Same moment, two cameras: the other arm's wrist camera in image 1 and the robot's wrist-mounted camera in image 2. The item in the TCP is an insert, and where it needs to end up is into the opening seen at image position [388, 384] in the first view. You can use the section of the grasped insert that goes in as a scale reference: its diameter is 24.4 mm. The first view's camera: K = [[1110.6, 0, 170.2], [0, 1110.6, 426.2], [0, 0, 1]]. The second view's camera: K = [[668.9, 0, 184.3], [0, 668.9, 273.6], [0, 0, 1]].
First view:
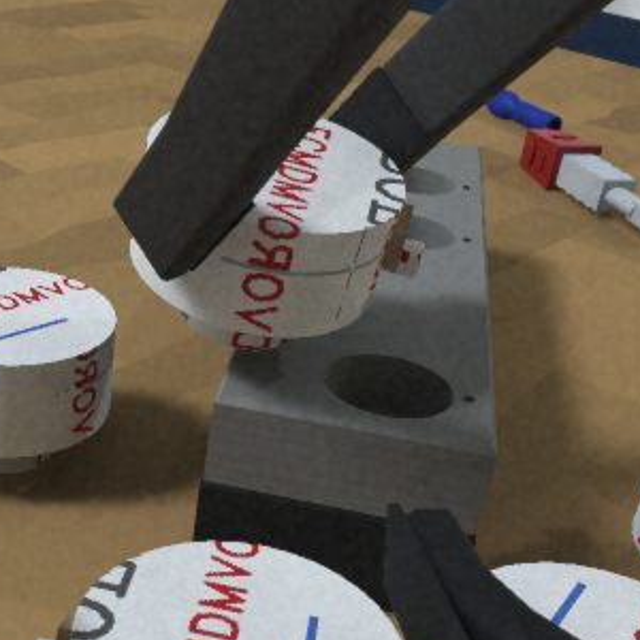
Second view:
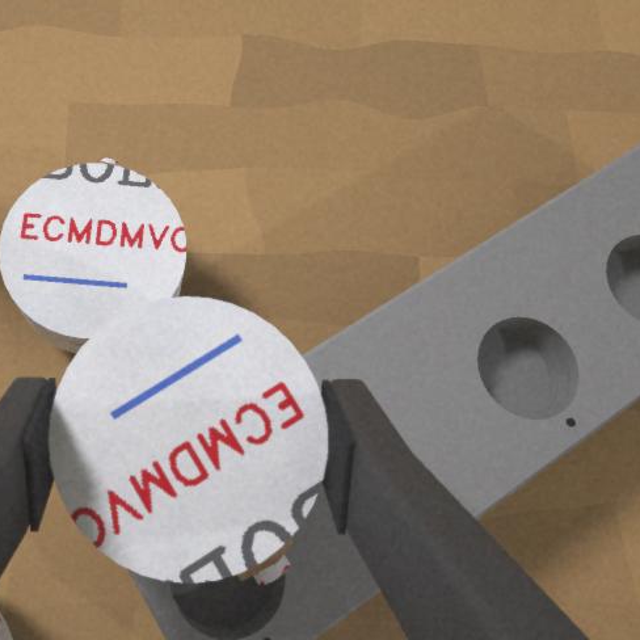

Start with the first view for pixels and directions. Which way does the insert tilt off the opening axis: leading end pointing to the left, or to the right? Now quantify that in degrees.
6° left
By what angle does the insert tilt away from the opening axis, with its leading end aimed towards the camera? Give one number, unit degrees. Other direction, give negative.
-9
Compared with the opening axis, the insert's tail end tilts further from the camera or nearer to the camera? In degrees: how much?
9° nearer
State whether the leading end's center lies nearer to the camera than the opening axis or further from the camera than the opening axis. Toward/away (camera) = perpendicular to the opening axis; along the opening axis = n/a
Further
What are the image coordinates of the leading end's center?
(238, 314)
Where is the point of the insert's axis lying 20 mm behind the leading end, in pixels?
(260, 227)
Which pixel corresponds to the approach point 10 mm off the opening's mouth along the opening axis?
(398, 337)
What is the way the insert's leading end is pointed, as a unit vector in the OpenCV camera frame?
[-0.17, 0.74, 0.65]
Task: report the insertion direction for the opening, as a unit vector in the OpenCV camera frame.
[-0.09, 0.85, 0.52]
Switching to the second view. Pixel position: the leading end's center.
(188, 421)
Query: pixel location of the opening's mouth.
(227, 574)
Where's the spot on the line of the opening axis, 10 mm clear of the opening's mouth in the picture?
(233, 580)
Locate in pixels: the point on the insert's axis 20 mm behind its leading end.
(188, 428)
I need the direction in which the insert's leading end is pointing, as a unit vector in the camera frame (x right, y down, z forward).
[0.01, 0.15, 0.99]
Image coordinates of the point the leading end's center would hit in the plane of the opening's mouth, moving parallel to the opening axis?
(187, 423)
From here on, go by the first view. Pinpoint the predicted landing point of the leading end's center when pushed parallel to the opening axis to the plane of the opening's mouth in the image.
(236, 335)
